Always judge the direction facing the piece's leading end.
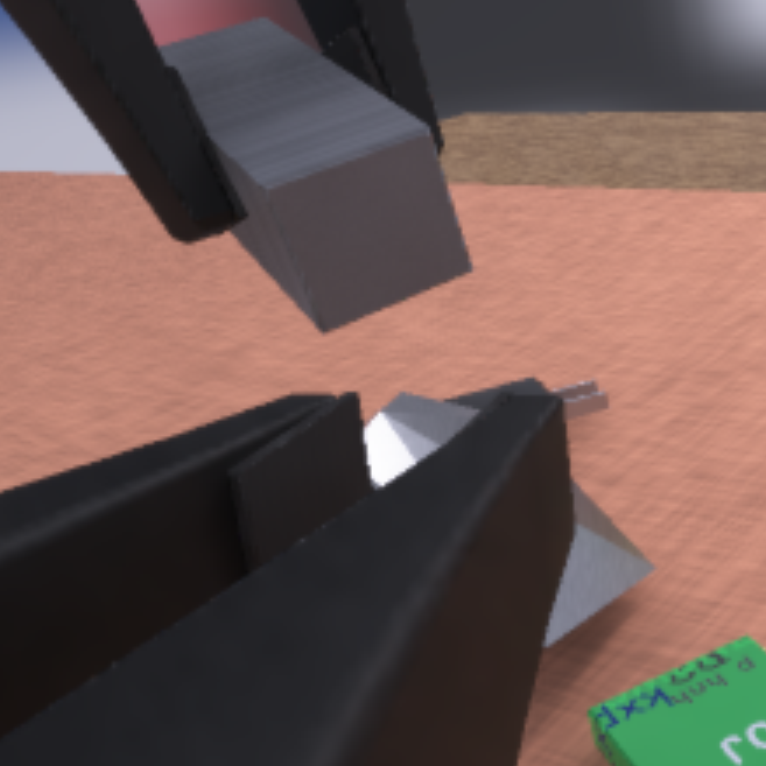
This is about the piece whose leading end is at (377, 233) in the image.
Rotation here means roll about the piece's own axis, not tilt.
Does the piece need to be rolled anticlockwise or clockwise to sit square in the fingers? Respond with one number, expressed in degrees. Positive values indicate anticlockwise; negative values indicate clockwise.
-6
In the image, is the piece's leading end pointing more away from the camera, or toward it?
toward
